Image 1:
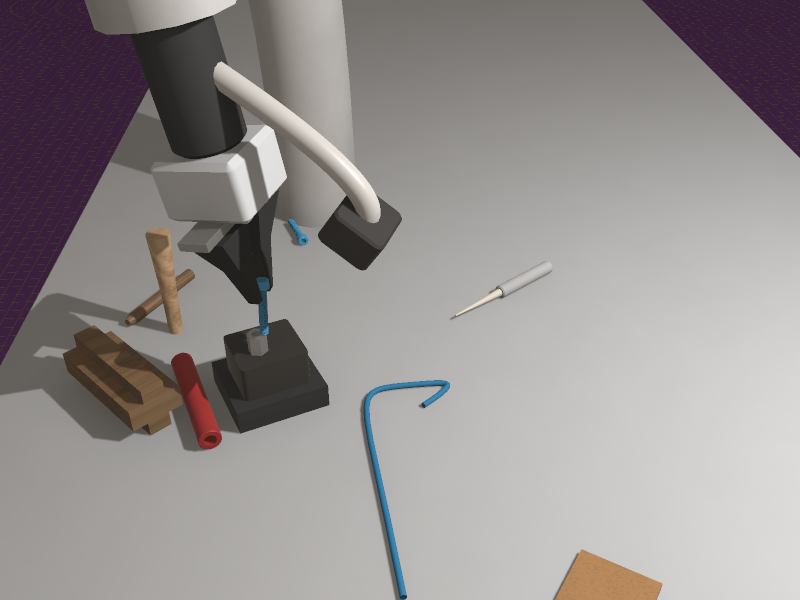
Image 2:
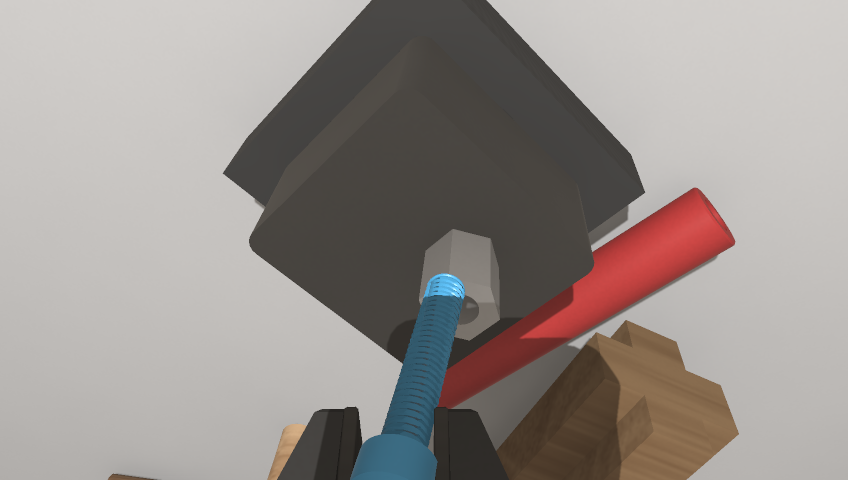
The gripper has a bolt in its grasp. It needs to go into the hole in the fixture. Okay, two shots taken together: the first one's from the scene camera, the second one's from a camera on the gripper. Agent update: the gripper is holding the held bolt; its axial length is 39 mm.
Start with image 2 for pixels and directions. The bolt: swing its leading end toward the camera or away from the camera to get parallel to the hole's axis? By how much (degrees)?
0°
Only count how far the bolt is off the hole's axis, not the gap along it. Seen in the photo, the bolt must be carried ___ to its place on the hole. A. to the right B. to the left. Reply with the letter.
A
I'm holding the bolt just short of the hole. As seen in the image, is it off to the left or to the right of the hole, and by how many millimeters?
To the left, 2.3 mm
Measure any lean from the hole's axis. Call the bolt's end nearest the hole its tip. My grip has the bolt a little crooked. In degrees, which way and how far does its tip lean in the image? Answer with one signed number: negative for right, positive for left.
-7°
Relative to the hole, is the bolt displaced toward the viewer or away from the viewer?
Toward the viewer
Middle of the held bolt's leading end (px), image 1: (264, 332)
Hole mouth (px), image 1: (256, 333)
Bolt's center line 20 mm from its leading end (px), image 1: (262, 305)
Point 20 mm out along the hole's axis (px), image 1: (253, 308)
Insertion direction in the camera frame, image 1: [0.01, 0.83, 0.56]
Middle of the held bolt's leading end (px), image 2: (446, 287)
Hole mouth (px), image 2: (459, 309)
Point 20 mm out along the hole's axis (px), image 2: (453, 405)
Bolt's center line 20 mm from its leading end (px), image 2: (421, 380)
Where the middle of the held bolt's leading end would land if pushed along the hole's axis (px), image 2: (446, 286)
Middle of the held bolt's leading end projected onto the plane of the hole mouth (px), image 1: (264, 333)
